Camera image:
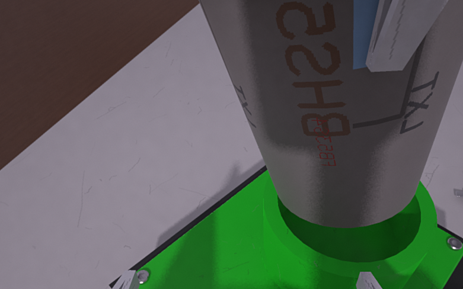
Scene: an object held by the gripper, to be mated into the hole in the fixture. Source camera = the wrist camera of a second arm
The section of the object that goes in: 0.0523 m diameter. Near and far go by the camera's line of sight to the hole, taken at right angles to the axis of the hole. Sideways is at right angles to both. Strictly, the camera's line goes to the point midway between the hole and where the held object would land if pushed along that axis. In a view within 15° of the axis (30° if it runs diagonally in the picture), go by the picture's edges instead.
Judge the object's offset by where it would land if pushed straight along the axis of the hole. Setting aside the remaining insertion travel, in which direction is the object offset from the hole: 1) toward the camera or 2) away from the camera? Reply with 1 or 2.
1
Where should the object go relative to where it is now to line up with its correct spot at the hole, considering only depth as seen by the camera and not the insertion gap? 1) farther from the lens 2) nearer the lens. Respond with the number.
1
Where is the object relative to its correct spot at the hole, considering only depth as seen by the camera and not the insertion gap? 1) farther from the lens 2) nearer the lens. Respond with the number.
2
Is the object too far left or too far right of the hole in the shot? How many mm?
Left, 4 mm
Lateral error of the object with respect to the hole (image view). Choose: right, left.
Left
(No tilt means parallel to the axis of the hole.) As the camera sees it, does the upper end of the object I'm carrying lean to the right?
No
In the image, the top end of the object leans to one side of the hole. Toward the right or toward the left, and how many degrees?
Toward the left, 12°
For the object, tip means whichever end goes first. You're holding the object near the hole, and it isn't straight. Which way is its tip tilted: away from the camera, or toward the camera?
toward
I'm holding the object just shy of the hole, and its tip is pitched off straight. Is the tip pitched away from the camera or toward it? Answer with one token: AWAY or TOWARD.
TOWARD
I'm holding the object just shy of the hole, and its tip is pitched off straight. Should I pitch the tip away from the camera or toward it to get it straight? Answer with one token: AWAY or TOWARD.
AWAY
